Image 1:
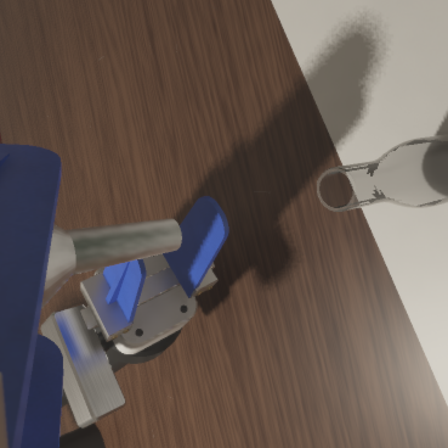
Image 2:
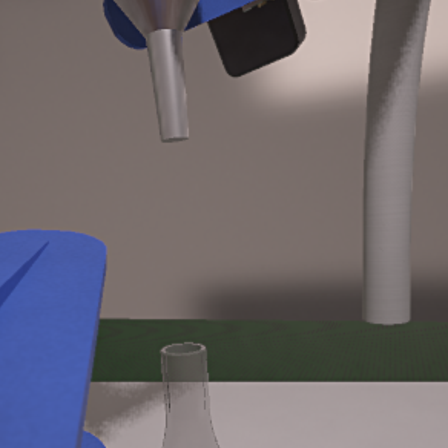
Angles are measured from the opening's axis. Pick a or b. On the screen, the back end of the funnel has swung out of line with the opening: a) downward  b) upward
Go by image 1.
b
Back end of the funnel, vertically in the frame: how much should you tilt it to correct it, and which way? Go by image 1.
1.8°, down
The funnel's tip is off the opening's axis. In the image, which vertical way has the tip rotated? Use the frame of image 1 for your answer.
Down
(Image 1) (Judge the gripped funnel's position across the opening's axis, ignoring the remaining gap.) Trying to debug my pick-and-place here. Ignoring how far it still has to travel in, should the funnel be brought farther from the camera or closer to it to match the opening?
Closer
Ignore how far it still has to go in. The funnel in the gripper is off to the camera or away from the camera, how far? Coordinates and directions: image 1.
Away from the camera, 2.2 mm.
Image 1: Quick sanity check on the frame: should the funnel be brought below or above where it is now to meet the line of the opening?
Above
